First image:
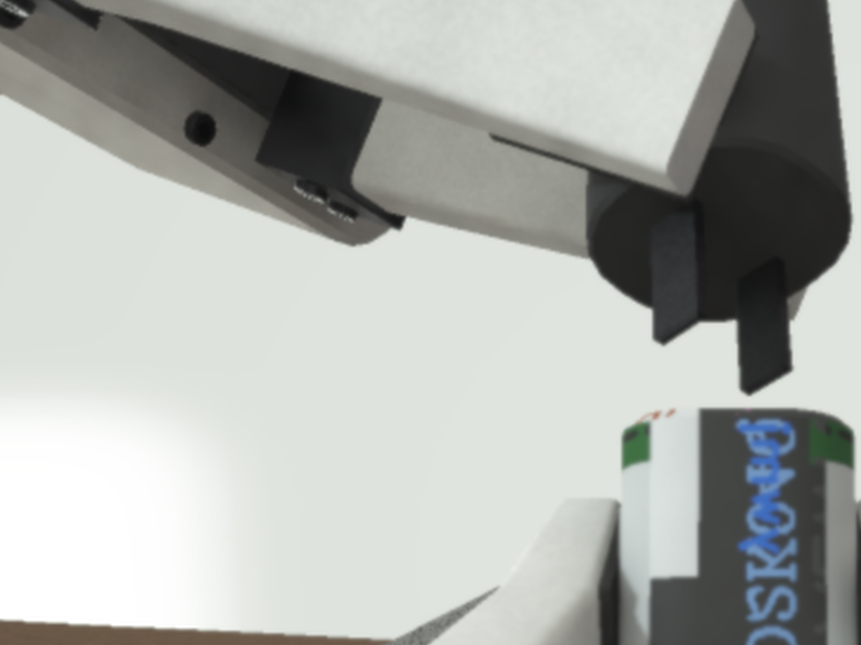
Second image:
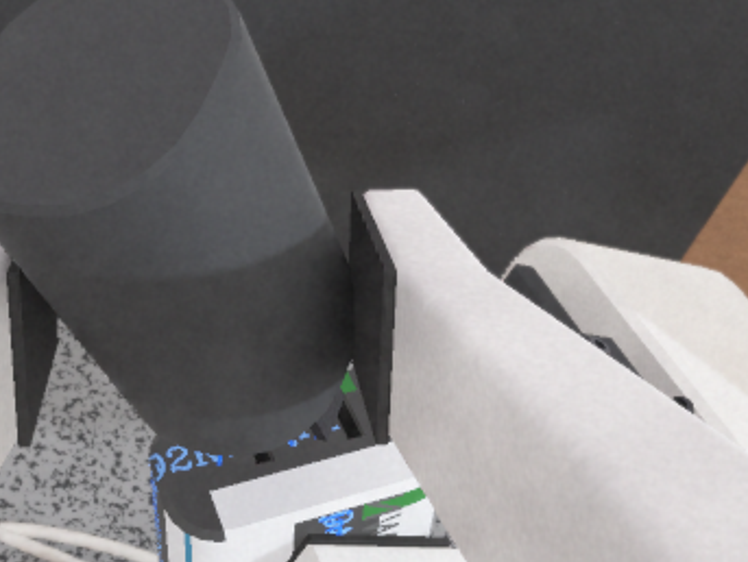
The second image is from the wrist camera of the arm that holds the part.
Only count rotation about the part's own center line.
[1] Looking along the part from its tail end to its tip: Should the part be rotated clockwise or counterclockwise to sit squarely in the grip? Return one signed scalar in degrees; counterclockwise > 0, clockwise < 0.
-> 24

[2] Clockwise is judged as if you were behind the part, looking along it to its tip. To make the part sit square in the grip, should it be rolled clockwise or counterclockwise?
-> counterclockwise

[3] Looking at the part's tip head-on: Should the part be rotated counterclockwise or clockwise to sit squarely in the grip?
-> clockwise

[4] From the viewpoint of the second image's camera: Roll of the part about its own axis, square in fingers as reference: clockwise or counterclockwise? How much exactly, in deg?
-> clockwise, 24 degrees
